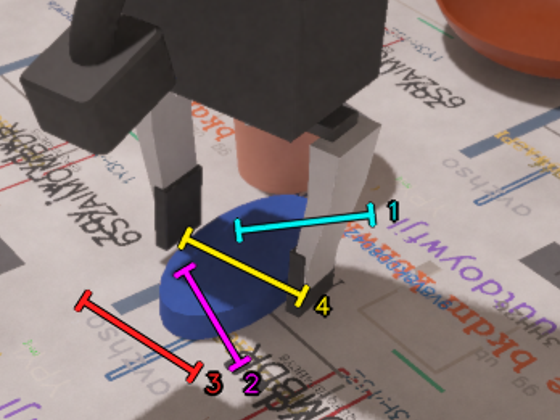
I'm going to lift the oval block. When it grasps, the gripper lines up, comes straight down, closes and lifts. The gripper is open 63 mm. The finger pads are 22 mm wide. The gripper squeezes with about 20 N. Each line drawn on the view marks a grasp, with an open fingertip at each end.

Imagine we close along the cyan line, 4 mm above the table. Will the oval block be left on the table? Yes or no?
Yes
